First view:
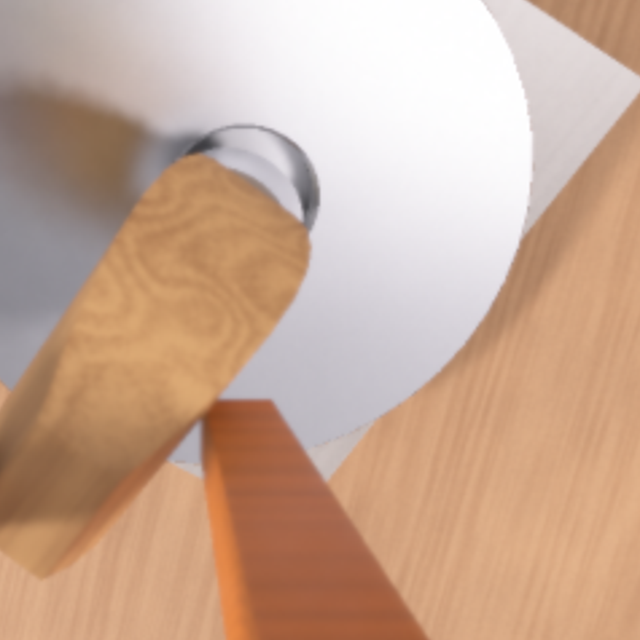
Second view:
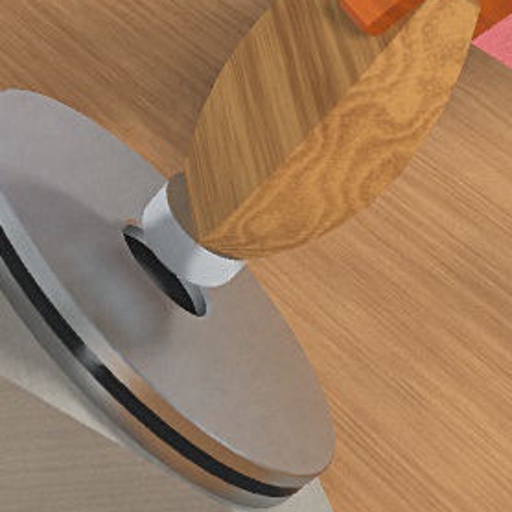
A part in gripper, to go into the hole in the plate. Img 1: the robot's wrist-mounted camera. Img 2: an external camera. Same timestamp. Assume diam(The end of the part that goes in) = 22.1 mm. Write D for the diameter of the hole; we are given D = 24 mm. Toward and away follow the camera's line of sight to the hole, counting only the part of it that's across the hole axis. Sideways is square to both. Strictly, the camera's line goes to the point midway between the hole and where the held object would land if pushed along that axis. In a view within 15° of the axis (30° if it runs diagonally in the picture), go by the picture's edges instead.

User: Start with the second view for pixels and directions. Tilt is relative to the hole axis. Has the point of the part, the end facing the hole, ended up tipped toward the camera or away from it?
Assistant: Away from it
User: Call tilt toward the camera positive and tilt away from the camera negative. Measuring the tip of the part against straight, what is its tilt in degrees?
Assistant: -19°
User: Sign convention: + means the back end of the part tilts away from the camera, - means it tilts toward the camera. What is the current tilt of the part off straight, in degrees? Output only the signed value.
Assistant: -19
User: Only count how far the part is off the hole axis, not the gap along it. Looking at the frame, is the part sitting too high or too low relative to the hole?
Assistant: Too high
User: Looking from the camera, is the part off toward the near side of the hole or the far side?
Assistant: Near side
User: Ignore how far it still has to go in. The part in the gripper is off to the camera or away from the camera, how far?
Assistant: To the camera, 1.8 mm.
